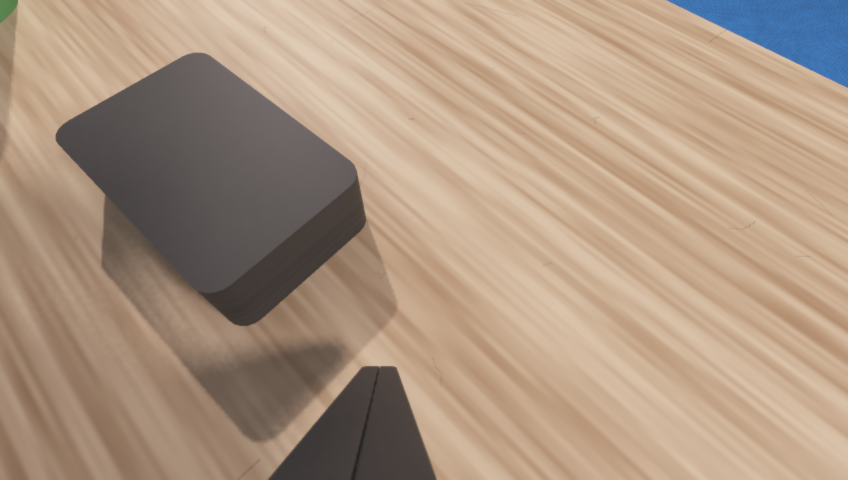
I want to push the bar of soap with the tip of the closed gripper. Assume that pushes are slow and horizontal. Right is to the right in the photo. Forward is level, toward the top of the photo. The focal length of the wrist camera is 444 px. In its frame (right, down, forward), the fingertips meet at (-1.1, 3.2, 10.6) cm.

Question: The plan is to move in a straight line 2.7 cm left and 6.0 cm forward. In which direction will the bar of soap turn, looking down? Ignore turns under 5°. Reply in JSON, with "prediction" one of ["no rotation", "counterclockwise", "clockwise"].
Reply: {"prediction": "counterclockwise"}
